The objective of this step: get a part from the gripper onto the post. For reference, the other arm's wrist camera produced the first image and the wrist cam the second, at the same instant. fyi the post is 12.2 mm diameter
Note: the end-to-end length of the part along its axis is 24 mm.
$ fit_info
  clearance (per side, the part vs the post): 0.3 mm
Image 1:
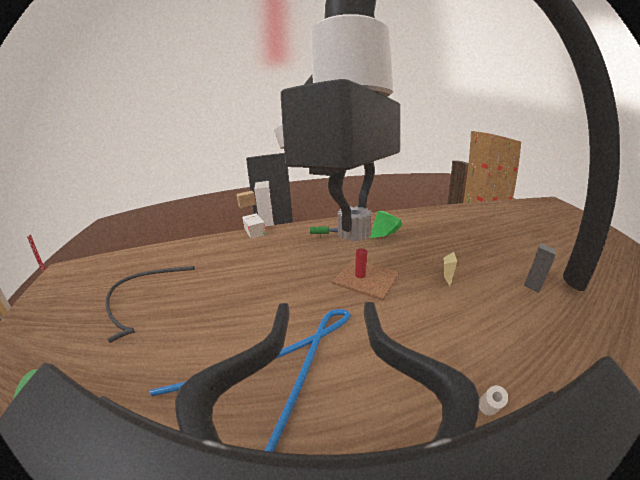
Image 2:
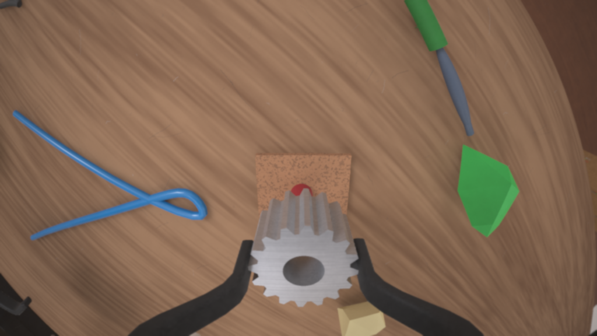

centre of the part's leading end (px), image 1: (354, 234)
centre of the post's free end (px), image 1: (361, 251)
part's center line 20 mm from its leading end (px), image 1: (354, 215)
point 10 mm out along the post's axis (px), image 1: (362, 242)
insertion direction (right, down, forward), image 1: [0.05, 0.89, 0.46]
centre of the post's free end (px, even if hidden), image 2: (301, 223)
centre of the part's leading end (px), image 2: (303, 228)
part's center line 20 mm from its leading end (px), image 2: (303, 263)
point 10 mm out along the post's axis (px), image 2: (301, 236)
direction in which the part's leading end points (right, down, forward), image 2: [0.02, -0.35, 0.94]
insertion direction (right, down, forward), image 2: [0.02, -0.35, 0.94]
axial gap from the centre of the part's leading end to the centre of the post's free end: 17.5 mm
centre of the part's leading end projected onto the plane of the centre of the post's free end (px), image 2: (302, 206)
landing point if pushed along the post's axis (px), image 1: (354, 249)
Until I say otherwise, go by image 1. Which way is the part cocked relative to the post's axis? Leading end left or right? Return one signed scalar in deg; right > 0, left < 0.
0
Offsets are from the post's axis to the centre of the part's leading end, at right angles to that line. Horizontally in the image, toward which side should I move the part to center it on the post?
The right.
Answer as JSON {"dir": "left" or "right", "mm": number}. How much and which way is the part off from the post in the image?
{"dir": "left", "mm": 8.0}
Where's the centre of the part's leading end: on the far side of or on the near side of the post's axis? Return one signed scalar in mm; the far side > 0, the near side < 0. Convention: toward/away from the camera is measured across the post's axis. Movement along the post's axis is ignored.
4.1
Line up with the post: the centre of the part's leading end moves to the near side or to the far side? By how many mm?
near side, 4.1 mm
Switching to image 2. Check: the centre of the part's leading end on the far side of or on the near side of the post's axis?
near side
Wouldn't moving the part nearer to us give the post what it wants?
No
